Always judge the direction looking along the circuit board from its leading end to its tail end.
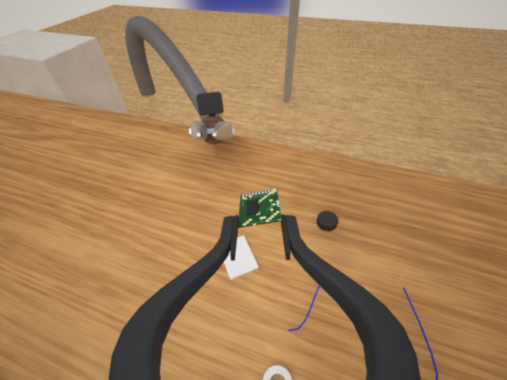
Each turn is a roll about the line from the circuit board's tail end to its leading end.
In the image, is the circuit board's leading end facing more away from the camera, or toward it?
Away

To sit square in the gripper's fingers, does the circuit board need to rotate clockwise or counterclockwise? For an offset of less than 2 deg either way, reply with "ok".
Counterclockwise
